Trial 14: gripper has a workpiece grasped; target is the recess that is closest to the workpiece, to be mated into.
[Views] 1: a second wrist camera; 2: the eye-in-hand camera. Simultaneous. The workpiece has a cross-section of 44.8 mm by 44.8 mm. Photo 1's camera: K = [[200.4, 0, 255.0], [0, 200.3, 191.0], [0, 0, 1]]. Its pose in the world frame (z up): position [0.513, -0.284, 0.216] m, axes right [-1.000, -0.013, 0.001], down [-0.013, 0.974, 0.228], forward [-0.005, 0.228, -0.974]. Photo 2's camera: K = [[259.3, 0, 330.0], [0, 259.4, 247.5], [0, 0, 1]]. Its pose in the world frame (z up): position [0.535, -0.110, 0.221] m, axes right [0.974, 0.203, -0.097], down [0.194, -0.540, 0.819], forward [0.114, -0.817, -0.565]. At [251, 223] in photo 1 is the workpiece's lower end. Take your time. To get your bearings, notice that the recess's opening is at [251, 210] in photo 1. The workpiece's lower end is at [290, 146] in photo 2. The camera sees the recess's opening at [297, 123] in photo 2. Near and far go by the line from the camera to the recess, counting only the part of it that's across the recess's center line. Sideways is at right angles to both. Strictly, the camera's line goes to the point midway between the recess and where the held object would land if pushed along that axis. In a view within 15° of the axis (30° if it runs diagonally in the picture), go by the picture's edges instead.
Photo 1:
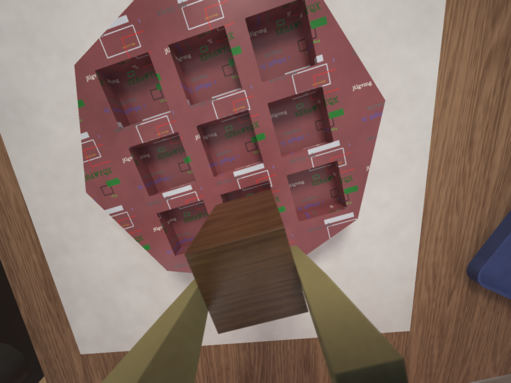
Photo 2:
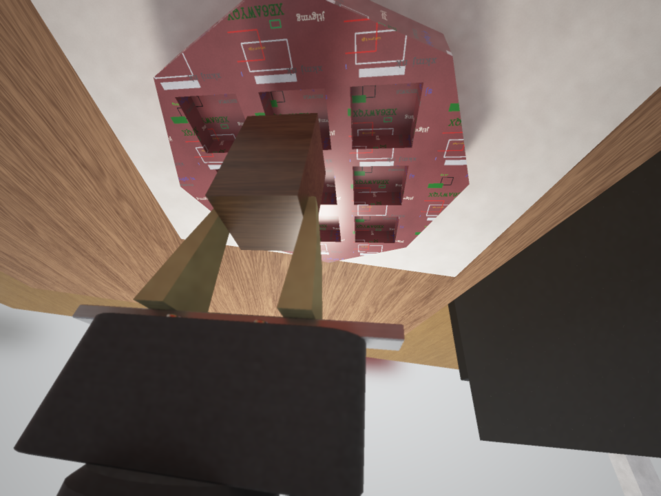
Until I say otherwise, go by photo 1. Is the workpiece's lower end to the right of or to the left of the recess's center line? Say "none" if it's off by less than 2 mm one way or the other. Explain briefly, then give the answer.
Leading end at [251, 223], recess at [251, 210]
Gap along the axis ≈ 29.6 mm
Pushed straight in, it lands at [252, 211]
Its miss has a component of 0.4 px right
Scale that way ≈ 1.06 px/mm
Offset = 0.4 / 1.06 = 0.4 mm
Final answer: none
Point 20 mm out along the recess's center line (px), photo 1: [251, 218]
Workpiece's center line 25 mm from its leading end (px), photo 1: [250, 237]
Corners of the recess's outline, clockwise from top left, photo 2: [258, 92], [324, 88], [331, 149], [276, 151]
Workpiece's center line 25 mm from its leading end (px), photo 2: [282, 170]
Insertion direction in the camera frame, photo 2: [0.10, -0.82, 0.57]
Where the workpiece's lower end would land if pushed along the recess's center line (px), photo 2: [297, 123]
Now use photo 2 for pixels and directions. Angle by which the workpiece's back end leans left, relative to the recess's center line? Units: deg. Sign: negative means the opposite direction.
0
